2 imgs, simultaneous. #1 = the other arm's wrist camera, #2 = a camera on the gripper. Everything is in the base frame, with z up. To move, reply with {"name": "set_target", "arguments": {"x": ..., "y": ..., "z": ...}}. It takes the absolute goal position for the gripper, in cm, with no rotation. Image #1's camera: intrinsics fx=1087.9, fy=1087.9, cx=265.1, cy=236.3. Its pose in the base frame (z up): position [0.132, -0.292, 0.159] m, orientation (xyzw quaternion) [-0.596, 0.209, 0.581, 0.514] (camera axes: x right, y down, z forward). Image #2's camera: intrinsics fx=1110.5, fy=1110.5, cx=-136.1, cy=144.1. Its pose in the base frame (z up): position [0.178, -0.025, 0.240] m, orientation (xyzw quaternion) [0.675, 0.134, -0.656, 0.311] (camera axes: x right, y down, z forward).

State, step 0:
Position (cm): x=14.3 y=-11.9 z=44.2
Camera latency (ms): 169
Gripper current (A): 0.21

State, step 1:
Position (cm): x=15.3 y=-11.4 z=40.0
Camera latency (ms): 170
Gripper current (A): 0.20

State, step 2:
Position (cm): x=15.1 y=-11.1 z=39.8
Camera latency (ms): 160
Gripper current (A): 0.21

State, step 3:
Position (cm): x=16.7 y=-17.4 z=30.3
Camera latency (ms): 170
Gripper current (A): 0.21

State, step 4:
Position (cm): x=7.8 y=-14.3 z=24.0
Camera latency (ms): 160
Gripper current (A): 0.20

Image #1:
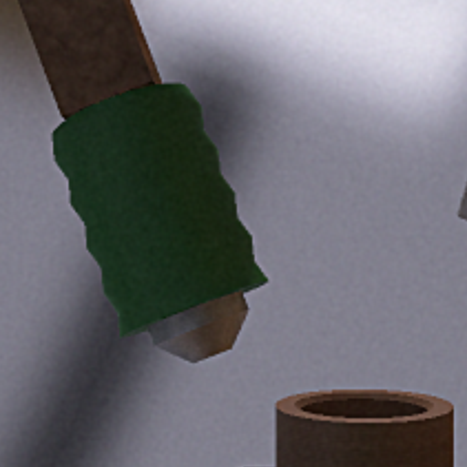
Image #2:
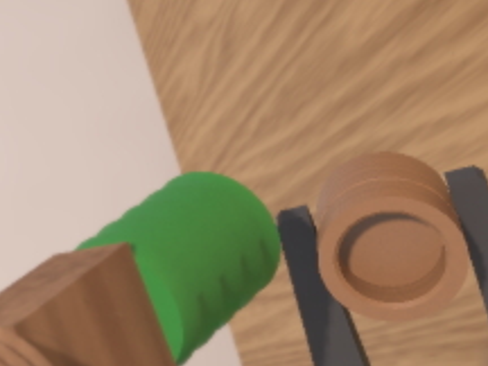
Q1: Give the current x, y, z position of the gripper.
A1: x=7.8 y=-14.3 z=24.0
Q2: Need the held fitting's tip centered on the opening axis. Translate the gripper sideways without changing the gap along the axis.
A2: {"name": "set_target", "arguments": {"x": 9.1, "y": -15.1, "z": 21.8}}
